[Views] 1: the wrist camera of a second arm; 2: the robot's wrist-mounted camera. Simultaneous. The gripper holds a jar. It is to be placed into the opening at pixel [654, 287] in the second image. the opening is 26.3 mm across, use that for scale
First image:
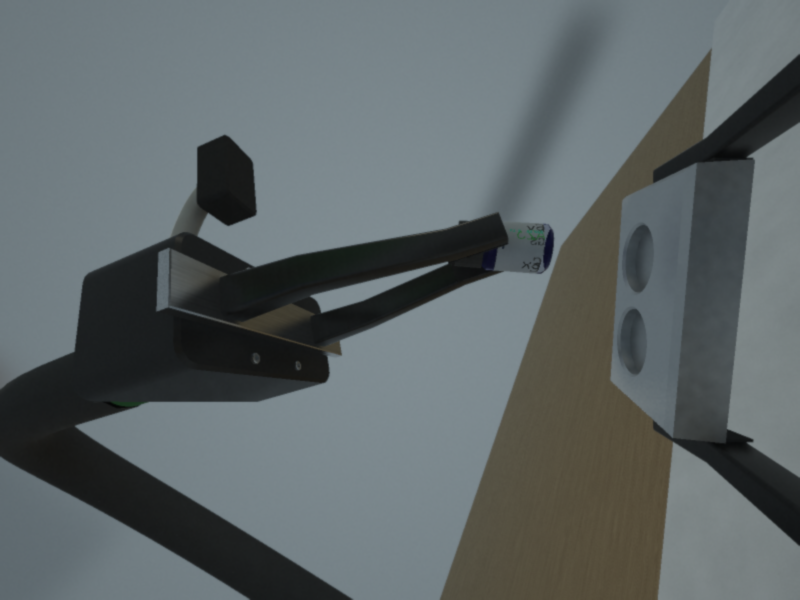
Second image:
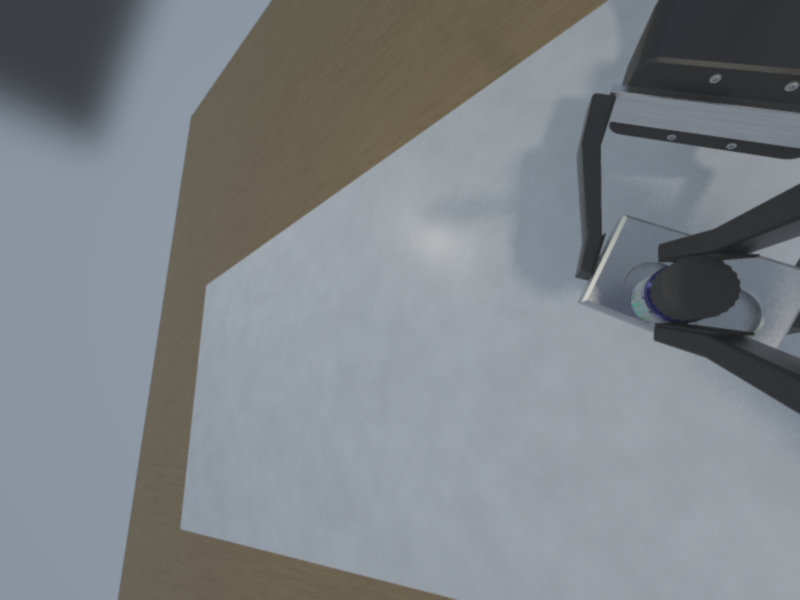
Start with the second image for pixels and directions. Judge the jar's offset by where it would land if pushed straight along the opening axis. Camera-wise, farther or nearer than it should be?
Nearer
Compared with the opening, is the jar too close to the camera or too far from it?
Too close
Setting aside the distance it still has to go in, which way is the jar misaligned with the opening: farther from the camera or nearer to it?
Nearer
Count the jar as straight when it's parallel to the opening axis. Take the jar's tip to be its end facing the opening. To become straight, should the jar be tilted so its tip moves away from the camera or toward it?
It should be tilted so its tip moves toward the camera.
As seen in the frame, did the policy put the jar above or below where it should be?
Below
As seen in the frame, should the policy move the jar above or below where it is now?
Above
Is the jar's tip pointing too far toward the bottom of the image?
Yes
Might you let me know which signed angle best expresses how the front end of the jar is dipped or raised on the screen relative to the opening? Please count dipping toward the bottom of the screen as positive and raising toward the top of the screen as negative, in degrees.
+5°
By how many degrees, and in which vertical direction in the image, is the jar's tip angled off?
5° down
